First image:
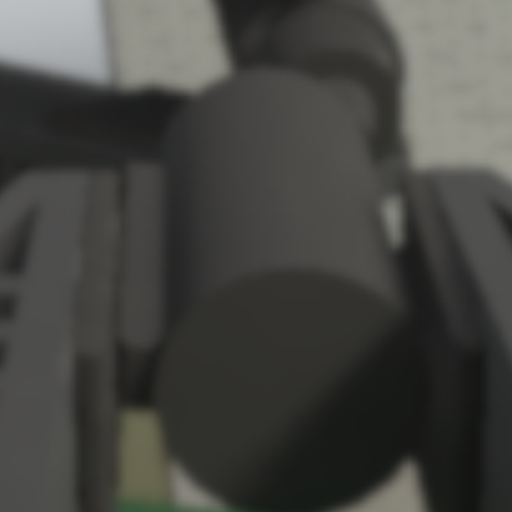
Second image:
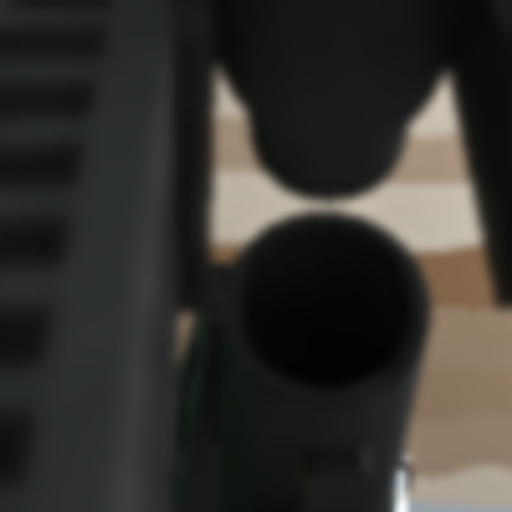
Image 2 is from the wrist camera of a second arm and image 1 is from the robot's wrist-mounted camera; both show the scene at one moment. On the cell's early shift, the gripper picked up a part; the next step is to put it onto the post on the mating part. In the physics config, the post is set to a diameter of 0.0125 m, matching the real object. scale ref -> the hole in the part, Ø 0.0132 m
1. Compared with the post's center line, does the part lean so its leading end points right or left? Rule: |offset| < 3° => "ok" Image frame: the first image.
ok
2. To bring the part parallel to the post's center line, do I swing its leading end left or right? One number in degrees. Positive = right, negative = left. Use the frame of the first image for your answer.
-2
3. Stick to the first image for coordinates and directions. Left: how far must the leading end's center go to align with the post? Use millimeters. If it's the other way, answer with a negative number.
-7
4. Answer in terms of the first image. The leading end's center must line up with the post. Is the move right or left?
right
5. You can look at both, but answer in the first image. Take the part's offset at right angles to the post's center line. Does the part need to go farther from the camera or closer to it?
Farther from the camera, by 2 mm.
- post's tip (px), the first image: (348,143)
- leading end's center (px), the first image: (263,169)
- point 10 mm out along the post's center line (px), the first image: (362,177)
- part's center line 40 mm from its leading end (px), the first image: (287,360)
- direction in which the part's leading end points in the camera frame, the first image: [-0.03, -0.35, 0.94]
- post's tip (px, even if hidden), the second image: (325,179)
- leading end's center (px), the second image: (326,305)
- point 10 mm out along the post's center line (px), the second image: (322,229)
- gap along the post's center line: 7 mm
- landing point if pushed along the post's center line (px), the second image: (328,271)
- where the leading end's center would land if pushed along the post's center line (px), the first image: (256,144)
